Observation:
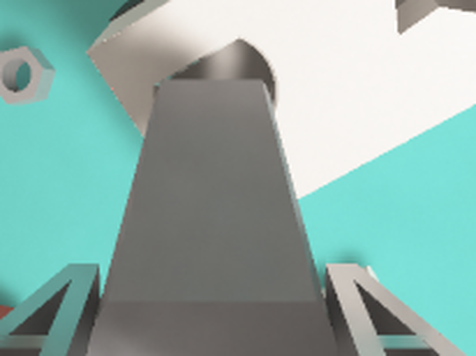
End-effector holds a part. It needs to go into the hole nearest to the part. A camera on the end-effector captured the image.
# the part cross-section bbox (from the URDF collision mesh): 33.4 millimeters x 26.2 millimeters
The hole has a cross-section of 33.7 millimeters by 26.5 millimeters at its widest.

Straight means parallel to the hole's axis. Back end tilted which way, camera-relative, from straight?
Toward the camera.
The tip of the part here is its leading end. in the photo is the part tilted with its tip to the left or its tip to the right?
left
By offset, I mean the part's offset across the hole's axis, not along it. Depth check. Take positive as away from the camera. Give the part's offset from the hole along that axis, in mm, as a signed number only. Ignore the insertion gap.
+4.8
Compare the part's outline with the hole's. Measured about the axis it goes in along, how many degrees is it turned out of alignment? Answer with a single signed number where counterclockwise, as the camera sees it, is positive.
-32 degrees
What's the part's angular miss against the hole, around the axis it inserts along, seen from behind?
32 degrees clockwise
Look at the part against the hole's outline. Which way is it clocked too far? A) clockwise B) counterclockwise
A
